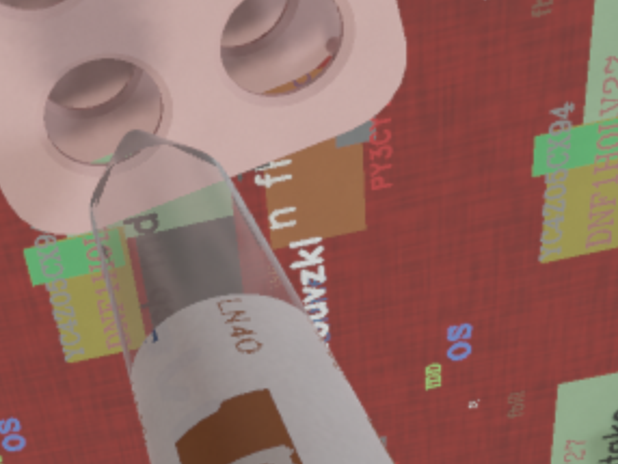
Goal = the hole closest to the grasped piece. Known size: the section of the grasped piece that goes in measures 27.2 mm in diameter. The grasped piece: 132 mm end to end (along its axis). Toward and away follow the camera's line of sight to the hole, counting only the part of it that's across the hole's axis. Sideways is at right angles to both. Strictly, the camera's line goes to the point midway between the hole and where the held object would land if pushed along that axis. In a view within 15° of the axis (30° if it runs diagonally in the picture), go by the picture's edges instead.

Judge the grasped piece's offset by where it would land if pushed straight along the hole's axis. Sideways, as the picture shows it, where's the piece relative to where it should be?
Too far right
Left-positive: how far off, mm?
-4 mm
